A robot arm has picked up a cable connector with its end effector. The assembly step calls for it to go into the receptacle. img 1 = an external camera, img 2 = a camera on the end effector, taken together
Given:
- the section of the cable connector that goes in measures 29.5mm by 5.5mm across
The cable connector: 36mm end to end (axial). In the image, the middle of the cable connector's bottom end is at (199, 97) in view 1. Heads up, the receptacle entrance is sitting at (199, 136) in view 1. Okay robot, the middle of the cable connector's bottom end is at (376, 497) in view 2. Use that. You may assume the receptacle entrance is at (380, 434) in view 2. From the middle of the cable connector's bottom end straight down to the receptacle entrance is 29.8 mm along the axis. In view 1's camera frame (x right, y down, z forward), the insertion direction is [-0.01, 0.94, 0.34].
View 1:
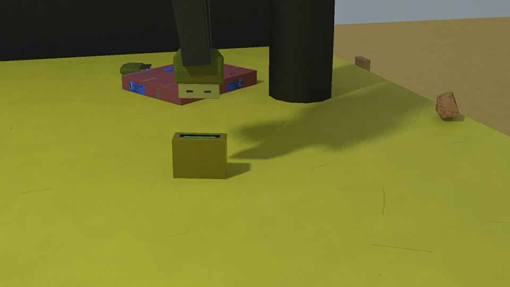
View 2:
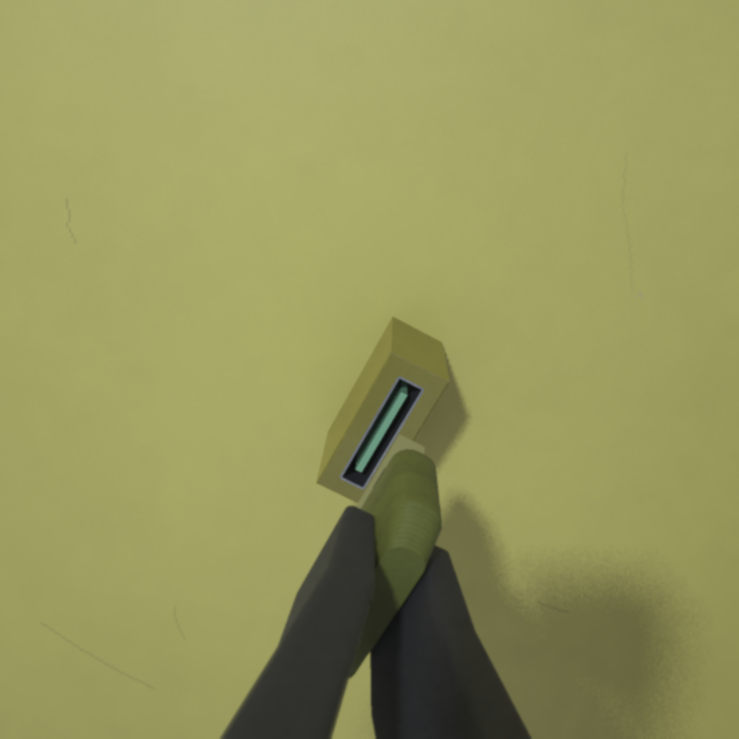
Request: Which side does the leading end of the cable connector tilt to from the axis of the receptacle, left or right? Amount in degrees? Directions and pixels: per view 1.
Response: 0.0°
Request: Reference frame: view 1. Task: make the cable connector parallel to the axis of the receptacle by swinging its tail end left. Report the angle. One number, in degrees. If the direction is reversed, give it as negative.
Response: 0.0
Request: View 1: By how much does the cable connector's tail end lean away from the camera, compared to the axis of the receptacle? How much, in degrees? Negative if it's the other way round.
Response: 0.0
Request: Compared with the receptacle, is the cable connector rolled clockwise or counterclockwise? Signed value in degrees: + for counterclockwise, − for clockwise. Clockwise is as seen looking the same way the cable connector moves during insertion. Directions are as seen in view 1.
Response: 0.0
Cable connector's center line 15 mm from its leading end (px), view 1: (198, 77)
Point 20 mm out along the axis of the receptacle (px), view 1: (199, 110)
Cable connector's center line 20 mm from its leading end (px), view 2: (372, 556)
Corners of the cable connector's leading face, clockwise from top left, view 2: (399, 433), (424, 446), (354, 557), (331, 546)
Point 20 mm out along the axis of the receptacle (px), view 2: (378, 474)
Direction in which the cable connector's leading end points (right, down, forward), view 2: [0.04, -0.34, 0.94]
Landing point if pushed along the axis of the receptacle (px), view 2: (380, 435)
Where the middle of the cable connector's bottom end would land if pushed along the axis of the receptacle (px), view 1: (200, 136)
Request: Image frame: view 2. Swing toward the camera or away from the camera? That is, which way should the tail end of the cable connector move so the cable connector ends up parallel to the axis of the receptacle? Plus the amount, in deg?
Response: 0.0°
